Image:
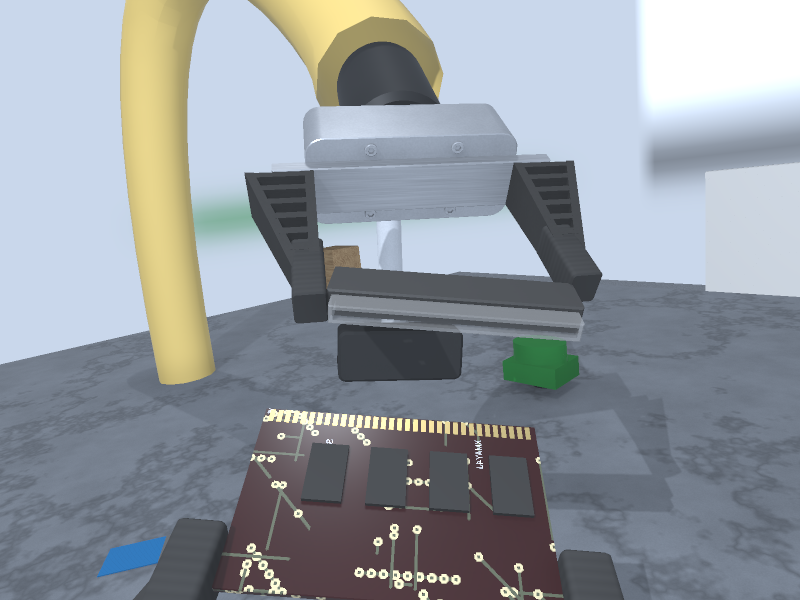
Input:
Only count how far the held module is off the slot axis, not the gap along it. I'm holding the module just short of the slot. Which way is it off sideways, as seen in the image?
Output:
Left.

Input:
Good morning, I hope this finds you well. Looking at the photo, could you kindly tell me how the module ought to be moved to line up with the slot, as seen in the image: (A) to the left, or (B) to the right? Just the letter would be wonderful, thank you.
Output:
B

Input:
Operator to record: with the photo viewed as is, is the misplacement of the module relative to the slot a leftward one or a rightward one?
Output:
Leftward

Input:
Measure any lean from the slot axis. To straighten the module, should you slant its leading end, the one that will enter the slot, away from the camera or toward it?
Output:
away

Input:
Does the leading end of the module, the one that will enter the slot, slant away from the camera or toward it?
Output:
toward

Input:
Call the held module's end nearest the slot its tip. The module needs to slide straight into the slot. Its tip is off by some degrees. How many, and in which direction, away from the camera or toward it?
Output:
12 degrees, toward the camera.

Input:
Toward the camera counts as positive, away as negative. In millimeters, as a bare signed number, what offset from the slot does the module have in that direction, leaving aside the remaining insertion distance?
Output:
-13
